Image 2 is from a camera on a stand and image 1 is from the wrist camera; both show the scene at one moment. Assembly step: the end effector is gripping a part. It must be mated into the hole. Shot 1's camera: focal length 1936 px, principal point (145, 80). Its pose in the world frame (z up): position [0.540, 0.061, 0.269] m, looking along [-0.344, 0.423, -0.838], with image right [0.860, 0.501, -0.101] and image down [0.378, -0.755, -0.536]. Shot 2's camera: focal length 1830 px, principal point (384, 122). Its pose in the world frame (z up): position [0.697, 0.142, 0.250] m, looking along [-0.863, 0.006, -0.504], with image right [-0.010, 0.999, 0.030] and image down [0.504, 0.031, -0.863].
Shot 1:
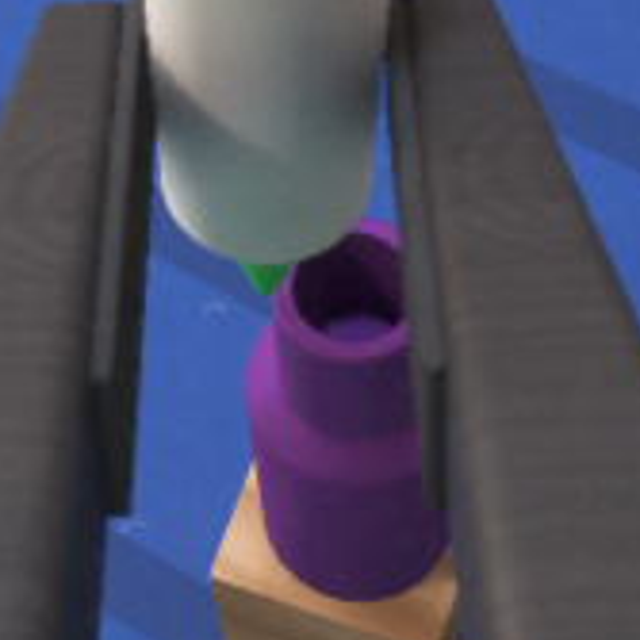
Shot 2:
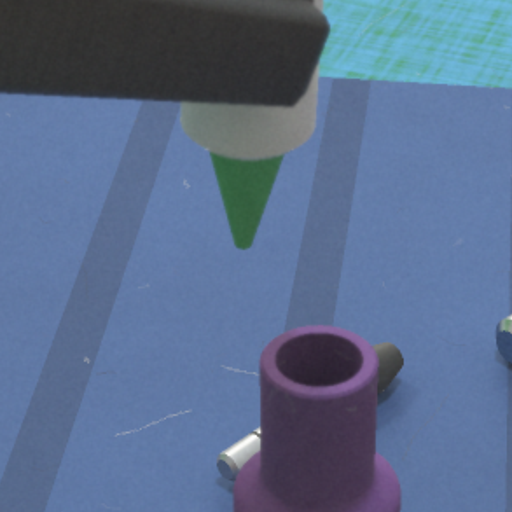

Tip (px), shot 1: (266, 283)
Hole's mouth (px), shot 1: (352, 286)
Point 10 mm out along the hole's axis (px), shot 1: (351, 238)
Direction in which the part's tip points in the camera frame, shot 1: [0.05, 0.56, 0.83]
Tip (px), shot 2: (243, 244)
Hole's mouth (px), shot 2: (319, 359)
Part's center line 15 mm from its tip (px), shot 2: (247, 149)
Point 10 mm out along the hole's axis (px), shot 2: (320, 298)
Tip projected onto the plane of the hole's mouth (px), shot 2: (244, 343)
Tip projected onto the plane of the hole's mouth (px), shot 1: (275, 359)
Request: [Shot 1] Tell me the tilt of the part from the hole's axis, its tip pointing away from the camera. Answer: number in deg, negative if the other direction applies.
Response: -1.3
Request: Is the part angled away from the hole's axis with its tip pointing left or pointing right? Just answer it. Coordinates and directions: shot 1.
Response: Left
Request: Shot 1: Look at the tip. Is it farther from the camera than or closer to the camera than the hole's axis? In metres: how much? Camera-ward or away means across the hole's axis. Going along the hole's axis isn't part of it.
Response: 0.0073 m closer
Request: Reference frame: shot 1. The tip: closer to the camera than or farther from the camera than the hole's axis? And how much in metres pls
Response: 0.0073 m closer
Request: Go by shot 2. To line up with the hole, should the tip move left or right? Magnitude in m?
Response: 0.0102 m right
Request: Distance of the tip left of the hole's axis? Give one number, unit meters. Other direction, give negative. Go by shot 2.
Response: 0.0102
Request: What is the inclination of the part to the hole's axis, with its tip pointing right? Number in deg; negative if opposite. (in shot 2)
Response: -2.4
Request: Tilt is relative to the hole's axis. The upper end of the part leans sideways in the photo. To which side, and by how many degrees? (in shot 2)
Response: Right, 2.4°
